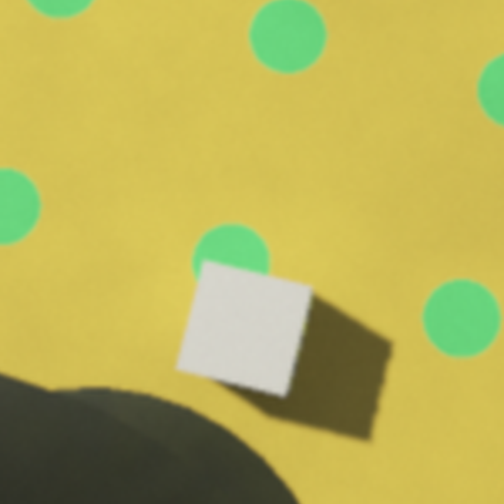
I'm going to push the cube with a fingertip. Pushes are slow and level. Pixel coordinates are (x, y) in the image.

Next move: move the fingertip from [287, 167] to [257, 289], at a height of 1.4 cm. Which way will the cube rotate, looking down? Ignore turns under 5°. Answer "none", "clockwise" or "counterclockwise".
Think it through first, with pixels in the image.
In the image, it goes mostly down.
The center of mass is at [248, 328].
The push's line passes through the center of mass.
Pushing down, through the center of mass, slides it with almost no turn.
Answer: none
